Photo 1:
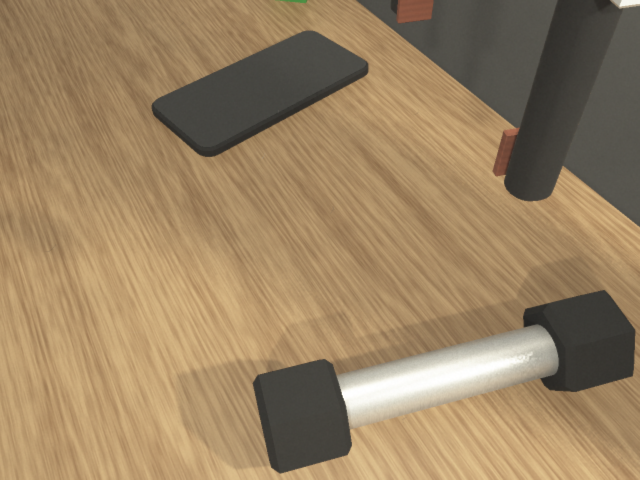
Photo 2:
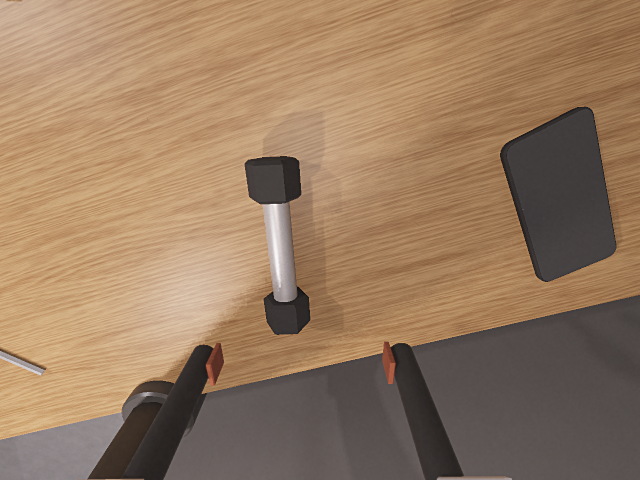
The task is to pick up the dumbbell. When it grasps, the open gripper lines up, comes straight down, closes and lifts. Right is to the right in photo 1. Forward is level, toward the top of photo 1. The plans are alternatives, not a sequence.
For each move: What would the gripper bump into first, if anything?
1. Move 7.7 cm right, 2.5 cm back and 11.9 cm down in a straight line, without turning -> Nothing
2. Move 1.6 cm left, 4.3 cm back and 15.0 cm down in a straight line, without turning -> Nothing
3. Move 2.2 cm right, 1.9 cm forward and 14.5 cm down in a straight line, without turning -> The dumbbell
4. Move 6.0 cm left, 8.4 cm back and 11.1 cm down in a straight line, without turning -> Nothing
